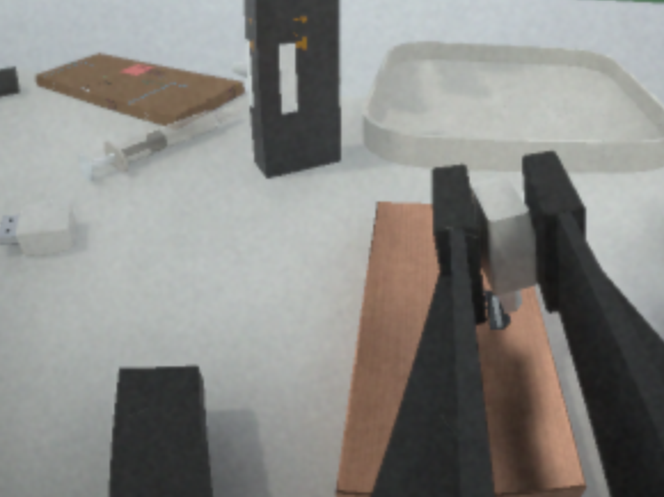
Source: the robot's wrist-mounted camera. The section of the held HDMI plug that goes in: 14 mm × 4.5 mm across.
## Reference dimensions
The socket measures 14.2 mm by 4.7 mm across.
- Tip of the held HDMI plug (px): (506,293)
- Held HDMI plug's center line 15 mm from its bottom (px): (502,245)
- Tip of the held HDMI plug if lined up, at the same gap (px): (501,286)
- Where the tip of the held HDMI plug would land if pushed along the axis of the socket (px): (502,315)
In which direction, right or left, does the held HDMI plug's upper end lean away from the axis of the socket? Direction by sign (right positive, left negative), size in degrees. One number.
-10
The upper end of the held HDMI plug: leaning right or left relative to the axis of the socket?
Left
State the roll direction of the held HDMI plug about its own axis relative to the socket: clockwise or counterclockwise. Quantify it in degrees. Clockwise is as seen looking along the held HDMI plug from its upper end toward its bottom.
9 deg counterclockwise
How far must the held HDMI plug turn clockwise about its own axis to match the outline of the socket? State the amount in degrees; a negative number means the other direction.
+9
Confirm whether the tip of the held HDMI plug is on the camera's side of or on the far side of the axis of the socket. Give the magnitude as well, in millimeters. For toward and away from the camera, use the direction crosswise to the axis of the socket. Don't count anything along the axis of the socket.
2.3 mm to the camera's side
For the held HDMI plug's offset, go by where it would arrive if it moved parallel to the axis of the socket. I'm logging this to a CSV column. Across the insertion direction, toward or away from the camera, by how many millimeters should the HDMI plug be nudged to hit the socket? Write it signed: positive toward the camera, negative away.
-2.3
